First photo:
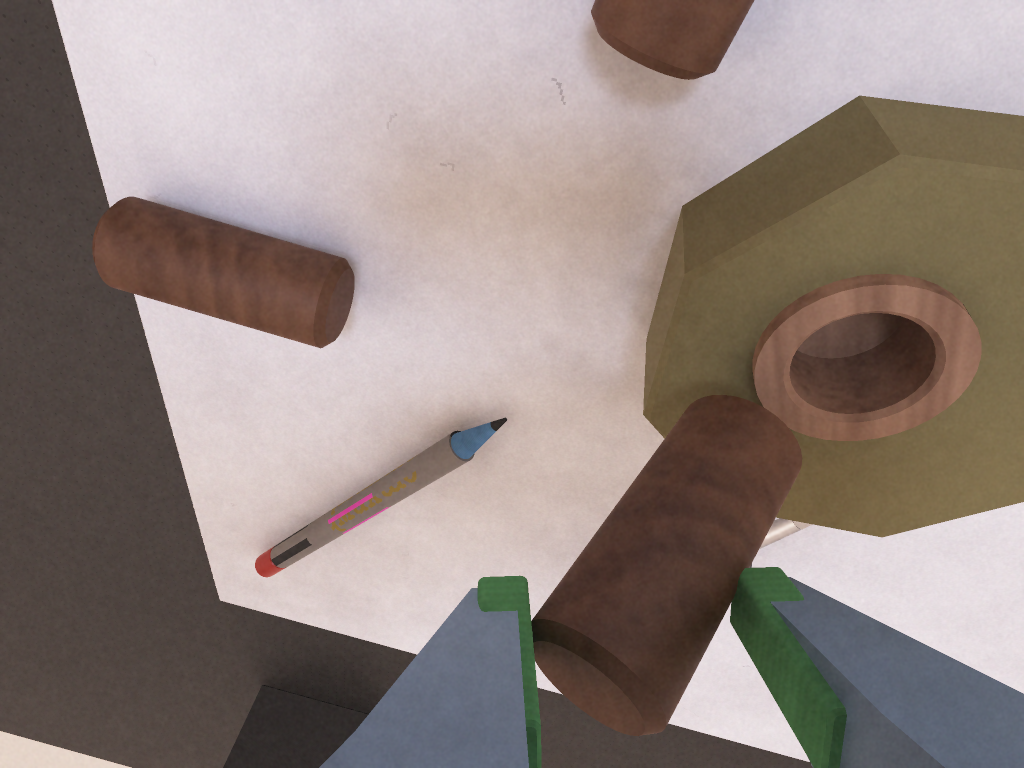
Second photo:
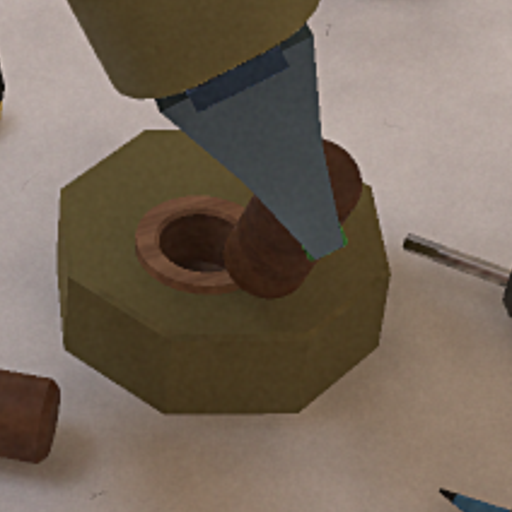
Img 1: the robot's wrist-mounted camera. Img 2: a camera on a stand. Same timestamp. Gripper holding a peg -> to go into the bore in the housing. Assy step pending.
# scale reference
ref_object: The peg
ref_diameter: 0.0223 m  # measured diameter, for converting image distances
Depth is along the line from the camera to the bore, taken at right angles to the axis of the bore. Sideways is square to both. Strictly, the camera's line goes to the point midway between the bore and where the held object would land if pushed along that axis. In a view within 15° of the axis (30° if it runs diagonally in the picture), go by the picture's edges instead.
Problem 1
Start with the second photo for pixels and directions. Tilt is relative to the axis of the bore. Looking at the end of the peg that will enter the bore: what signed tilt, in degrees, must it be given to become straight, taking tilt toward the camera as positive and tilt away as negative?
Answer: 24°

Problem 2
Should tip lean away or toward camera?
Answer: toward

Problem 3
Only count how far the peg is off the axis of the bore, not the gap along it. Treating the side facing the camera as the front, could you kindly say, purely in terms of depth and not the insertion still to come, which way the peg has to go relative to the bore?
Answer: Toward the back

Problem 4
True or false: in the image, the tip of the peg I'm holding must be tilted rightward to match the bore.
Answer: True

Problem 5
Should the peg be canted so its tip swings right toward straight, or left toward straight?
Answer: Right
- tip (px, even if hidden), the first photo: (742, 436)
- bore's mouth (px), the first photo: (861, 370)
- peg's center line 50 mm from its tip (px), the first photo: (603, 659)
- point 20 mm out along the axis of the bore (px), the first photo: (890, 453)
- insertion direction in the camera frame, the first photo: [0.19, -0.66, 0.73]
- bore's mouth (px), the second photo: (203, 239)
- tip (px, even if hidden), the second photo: (264, 261)
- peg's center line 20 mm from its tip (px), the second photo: (283, 231)
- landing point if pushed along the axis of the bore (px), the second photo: (261, 283)
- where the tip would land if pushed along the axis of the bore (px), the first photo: (739, 407)
